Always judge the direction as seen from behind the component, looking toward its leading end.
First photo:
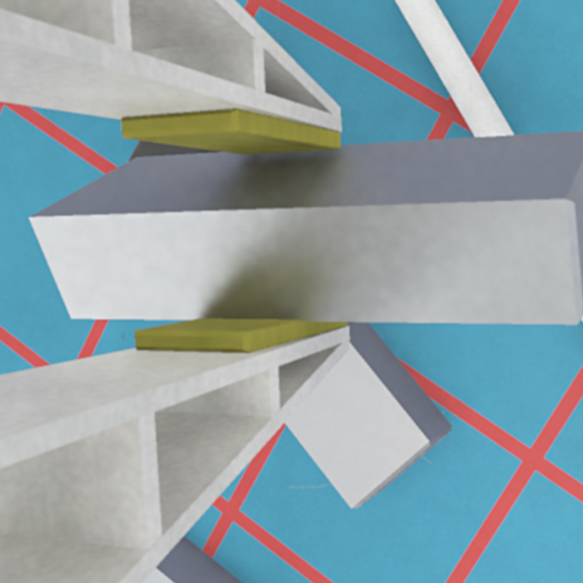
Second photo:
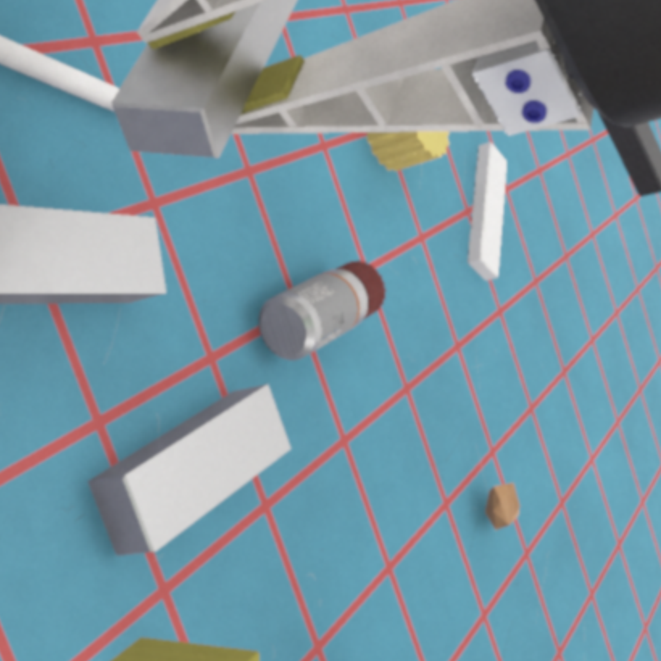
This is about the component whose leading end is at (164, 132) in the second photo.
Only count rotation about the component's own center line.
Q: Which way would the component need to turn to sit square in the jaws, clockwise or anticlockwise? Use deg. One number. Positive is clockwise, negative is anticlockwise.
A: 23
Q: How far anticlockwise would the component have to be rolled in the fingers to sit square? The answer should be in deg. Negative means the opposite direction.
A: -23
